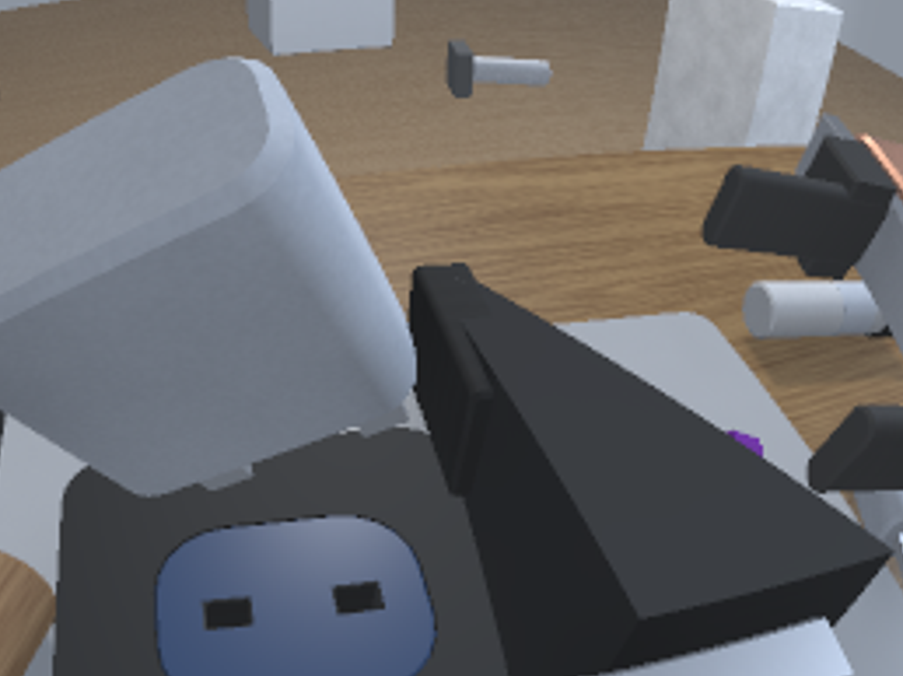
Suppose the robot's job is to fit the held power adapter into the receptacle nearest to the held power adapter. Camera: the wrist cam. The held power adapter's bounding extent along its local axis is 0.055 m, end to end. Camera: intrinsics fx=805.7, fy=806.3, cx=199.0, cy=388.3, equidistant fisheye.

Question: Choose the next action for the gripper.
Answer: Tilt the held power adapter's rear end 21° right and 22° to the far side, pivoting on its tip. Move the held power adapter 1 mm left. Then push it straight in.

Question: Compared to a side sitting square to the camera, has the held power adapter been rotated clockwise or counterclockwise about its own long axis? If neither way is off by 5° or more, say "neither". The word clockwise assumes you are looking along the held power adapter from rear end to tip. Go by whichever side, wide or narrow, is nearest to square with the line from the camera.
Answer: clockwise
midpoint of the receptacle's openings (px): (293, 605)
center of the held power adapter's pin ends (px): (306, 445)
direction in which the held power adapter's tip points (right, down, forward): [0.46, 0.42, 0.78]
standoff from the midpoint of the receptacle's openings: 38 mm
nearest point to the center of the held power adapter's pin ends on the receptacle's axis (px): (297, 447)
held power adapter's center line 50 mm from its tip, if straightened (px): (308, 73)
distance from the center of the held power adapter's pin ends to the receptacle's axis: 1 mm
